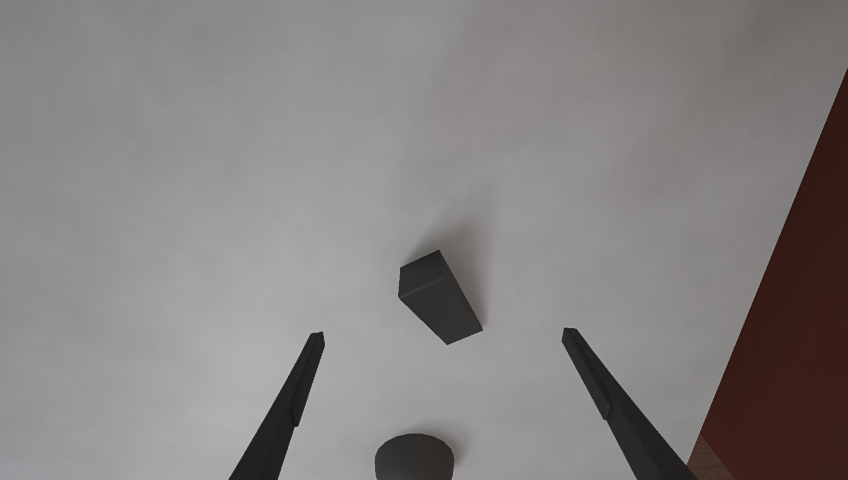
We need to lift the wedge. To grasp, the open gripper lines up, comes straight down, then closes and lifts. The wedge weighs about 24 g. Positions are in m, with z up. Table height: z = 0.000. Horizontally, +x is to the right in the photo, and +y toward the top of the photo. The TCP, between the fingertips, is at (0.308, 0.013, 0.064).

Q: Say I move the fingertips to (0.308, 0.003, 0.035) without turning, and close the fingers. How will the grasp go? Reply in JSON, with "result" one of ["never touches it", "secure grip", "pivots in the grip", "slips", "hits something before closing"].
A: {"result": "never touches it"}

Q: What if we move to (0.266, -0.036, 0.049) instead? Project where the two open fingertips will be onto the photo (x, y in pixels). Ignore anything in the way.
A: (260, 396) and (454, 392)

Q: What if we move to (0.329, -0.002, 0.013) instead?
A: (385, 298) and (562, 295)
